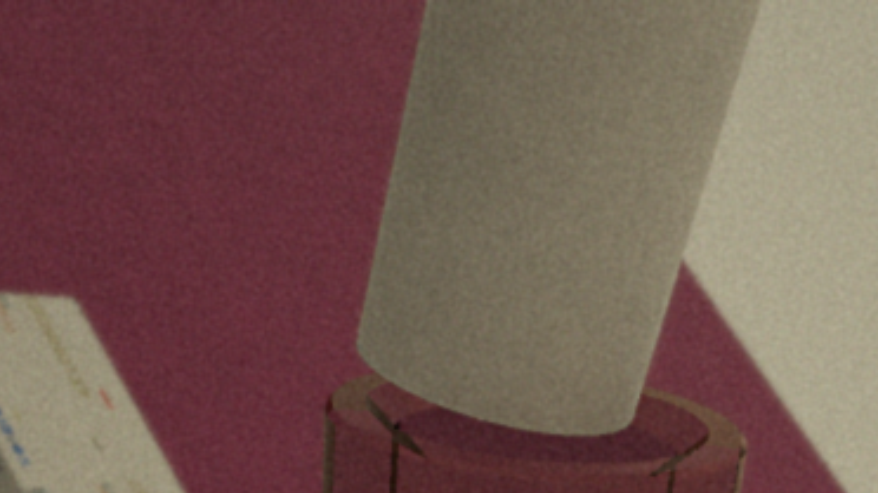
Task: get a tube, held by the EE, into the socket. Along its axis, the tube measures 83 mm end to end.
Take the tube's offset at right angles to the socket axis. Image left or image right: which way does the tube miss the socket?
Image left
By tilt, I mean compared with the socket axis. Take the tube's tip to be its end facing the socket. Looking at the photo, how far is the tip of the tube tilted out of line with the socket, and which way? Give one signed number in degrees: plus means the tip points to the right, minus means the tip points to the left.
-10°
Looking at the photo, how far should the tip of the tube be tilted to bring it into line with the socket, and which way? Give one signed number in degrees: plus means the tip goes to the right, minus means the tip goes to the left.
10°
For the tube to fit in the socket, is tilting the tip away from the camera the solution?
No
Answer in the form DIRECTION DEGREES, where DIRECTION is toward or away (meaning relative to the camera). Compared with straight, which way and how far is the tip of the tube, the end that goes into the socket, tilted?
away 4
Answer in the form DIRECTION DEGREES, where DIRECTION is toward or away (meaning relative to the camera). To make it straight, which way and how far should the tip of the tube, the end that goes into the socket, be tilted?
toward 4
